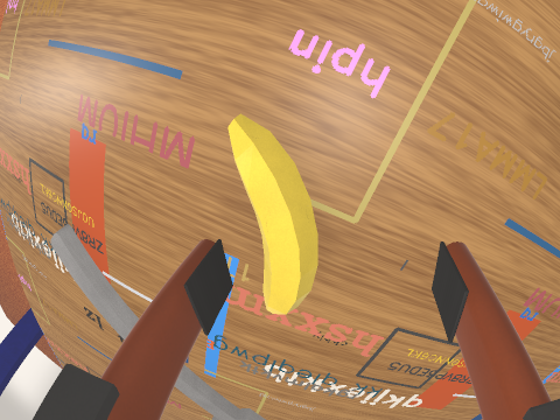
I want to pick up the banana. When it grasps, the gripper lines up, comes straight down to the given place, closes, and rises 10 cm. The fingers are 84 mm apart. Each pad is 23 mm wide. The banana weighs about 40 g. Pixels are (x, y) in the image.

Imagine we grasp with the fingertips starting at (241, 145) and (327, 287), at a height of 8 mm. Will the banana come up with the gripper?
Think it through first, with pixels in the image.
Way in: a finger hits the banana at (250, 139).
Answer: No.
